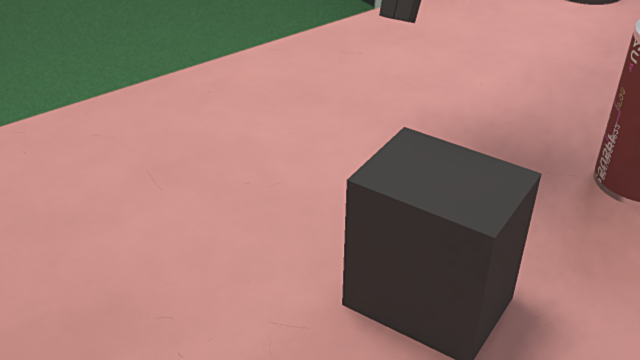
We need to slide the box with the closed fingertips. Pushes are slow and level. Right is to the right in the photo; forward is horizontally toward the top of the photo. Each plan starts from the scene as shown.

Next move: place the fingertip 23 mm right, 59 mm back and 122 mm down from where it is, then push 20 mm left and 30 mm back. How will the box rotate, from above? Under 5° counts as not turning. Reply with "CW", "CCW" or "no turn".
CCW

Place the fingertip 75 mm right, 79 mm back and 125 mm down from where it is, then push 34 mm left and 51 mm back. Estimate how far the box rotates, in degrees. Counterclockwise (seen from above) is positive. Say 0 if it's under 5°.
-30

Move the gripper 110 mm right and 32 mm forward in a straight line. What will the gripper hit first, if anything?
Nothing

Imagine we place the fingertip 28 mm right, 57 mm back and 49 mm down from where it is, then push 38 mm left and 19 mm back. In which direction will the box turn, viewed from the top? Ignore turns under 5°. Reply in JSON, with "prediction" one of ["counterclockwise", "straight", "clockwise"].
{"prediction": "counterclockwise"}

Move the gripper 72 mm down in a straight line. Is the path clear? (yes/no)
yes

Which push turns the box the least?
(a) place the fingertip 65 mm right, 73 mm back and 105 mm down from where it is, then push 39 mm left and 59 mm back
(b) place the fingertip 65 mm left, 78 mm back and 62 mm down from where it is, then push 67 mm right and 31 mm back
(b)
